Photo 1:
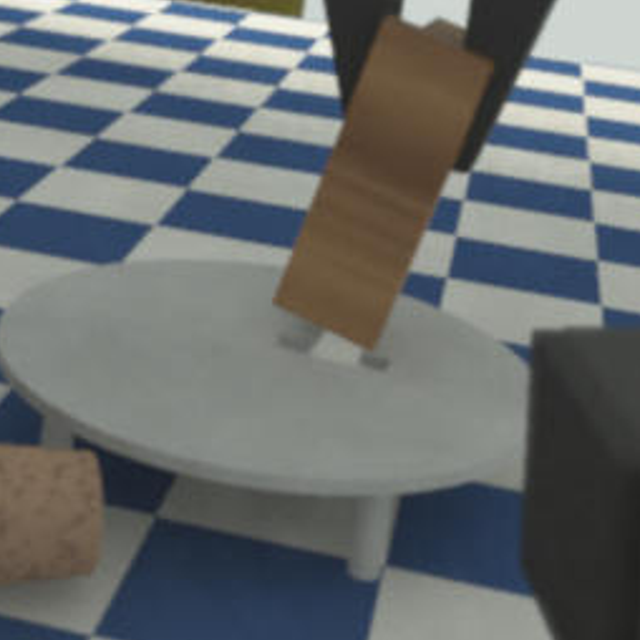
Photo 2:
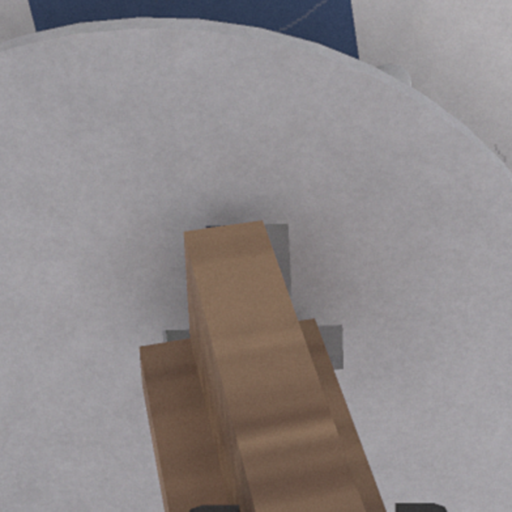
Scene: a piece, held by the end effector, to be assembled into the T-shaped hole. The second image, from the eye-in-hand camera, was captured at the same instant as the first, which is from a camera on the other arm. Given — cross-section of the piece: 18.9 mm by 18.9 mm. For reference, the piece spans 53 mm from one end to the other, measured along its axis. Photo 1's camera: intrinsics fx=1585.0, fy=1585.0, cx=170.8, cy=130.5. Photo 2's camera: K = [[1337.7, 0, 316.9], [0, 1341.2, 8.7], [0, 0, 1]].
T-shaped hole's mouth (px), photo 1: [340, 340]
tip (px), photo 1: [335, 311]
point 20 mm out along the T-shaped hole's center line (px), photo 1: [356, 231]
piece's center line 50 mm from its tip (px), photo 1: [441, 52]
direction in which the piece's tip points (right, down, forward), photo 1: [-0.32, 0.89, 0.31]
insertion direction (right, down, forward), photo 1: [-0.11, 0.96, 0.25]
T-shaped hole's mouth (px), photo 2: [250, 300]
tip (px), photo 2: [226, 301]
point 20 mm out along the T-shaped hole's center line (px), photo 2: [242, 434]
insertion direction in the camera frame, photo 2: [-0.01, -0.43, 0.90]
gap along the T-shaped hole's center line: 4 mm
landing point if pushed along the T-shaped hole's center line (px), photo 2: [228, 277]
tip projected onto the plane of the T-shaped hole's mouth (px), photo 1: [332, 332]
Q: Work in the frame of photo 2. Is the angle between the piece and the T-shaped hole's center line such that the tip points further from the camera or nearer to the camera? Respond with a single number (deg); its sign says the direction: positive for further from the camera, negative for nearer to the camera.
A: 1
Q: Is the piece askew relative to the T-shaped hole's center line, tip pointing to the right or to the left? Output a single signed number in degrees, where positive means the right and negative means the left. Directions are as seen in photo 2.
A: -13
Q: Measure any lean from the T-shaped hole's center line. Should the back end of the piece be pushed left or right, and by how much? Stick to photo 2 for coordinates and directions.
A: Left, 13°
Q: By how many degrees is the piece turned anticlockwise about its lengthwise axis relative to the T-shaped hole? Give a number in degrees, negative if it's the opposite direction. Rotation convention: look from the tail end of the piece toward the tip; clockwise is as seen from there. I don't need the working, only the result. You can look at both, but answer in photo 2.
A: -1
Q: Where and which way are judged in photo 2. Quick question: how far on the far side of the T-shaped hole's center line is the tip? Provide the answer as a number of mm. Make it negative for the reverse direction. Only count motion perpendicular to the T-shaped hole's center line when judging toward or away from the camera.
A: -3
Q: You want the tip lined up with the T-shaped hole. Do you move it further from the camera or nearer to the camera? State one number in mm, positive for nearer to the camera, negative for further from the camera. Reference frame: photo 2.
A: -3
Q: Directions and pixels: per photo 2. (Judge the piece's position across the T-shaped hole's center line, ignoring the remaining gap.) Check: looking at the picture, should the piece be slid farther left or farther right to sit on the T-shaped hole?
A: Farther right
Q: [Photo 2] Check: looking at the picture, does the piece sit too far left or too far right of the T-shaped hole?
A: Too far left
